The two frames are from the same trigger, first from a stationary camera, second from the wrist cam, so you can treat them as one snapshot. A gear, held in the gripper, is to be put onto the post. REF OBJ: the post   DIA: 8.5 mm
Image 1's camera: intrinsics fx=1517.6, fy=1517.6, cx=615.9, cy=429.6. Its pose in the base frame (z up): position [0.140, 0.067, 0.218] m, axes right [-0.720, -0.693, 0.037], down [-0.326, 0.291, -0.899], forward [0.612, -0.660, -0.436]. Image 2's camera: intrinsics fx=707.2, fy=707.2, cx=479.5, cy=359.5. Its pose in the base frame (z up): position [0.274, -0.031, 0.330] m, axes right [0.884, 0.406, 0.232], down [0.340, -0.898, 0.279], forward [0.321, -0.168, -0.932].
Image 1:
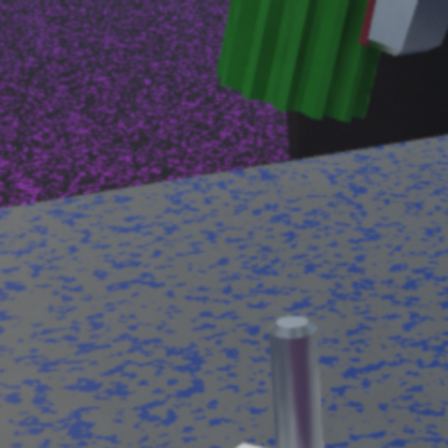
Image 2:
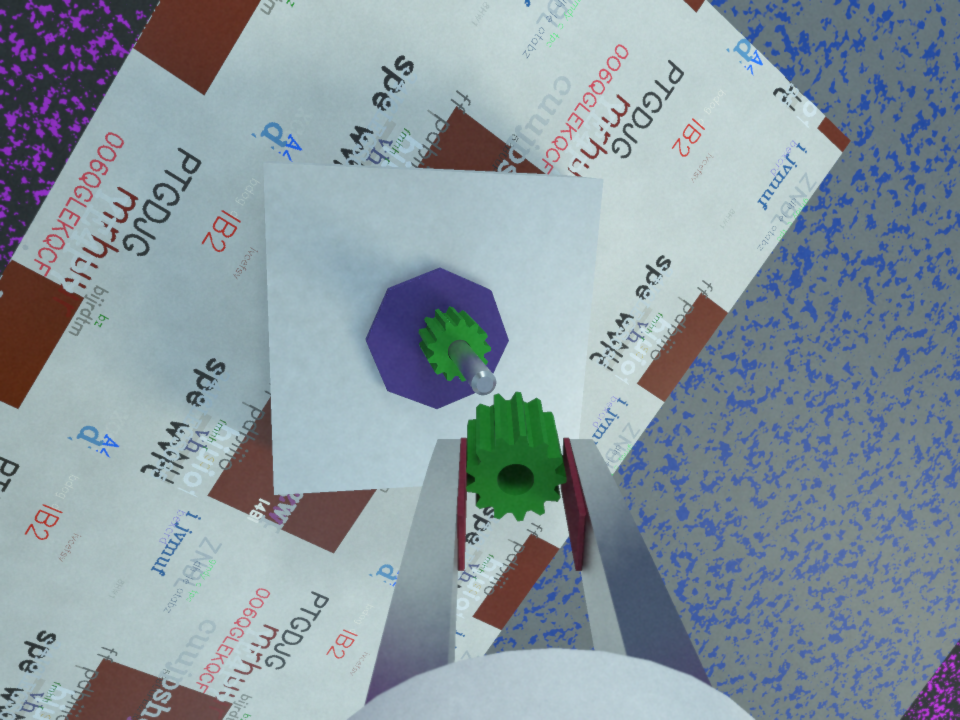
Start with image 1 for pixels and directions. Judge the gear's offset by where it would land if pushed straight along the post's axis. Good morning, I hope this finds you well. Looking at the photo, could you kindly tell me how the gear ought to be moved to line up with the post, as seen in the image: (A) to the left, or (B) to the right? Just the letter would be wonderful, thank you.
A
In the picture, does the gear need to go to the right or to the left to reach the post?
It needs to go to the left.
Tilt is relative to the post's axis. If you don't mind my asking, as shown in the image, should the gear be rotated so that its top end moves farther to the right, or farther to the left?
Its top end should move 15° farther to the left.
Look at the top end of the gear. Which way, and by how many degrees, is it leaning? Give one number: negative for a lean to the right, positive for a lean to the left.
-15°
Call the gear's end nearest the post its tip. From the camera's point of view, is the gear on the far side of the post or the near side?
The near side
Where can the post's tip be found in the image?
(292, 321)
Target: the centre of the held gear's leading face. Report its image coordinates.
(291, 94)
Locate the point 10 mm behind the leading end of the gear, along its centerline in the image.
(304, 35)
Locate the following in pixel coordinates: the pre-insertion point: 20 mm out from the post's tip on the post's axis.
(285, 213)
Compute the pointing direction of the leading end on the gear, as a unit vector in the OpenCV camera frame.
[-0.29, 0.88, 0.38]
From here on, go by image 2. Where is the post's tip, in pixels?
(485, 384)
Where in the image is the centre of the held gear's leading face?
(511, 431)
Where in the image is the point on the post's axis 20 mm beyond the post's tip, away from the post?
(500, 405)
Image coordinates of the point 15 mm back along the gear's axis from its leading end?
(514, 461)
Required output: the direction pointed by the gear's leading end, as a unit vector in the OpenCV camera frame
[0.00, -0.40, 0.91]
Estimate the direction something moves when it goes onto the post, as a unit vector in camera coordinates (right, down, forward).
[-0.23, -0.28, 0.93]
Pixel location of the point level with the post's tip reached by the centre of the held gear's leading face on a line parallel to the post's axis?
(477, 385)
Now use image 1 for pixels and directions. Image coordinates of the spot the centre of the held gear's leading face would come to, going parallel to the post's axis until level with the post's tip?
(304, 323)
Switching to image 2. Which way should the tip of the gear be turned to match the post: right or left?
Left
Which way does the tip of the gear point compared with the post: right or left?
Right
